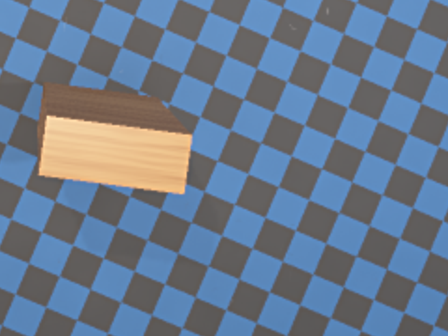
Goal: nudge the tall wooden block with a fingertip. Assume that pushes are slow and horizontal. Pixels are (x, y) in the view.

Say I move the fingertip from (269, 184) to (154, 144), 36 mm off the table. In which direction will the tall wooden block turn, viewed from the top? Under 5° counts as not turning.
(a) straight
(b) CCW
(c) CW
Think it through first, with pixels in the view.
In the view, it goes mostly left.
The center of mass is at (105, 131).
The push's line passes through the center of mass.
Pushing left, through the center of mass, slides it with almost no turn.
Answer: a
